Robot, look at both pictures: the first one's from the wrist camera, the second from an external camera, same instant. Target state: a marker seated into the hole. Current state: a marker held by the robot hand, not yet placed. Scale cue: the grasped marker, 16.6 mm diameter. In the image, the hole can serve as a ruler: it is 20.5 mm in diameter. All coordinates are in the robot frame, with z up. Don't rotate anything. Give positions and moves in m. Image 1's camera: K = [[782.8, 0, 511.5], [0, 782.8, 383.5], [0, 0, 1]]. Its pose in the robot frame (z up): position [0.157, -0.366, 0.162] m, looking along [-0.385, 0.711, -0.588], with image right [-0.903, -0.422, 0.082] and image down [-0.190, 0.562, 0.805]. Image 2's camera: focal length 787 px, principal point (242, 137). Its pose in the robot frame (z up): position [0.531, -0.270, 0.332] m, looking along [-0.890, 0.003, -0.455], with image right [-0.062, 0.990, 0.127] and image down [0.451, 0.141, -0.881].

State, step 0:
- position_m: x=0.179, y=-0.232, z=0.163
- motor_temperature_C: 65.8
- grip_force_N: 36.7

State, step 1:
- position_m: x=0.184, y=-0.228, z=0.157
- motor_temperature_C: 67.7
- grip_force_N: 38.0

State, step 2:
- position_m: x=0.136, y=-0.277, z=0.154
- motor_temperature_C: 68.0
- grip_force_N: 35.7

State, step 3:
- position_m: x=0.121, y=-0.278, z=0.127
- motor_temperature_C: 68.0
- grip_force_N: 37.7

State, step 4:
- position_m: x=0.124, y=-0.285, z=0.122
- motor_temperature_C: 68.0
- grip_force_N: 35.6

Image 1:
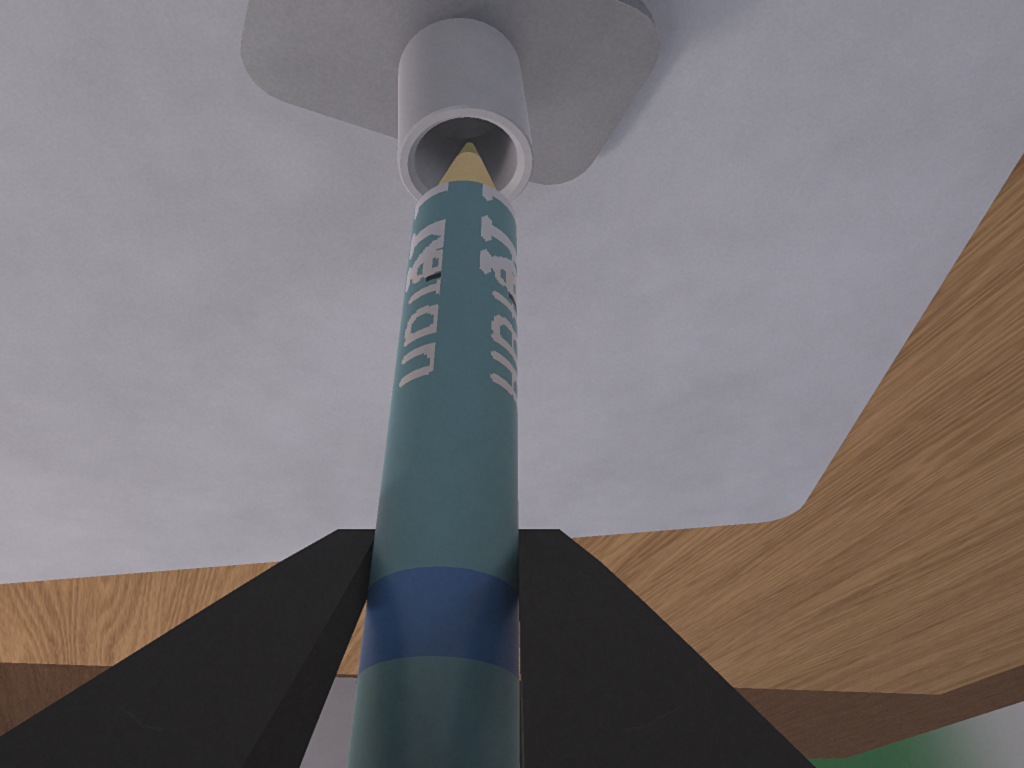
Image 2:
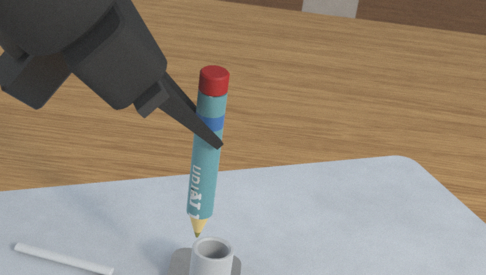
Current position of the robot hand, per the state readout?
x=0.124, y=-0.285, z=0.122
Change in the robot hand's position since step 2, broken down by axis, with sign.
x=-0.012, y=-0.008, z=-0.032
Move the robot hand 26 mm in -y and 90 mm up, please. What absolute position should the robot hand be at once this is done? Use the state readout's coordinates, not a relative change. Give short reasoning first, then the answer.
Now at x=0.124, y=-0.285, z=0.122
Move by x=0.000, y=-0.026, z=0.090
x: 0.124 + 0.000 = 0.124
y: -0.285 - 0.026 = -0.311
z: 0.122 + 0.090 = 0.212
Answer: x=0.124, y=-0.311, z=0.212
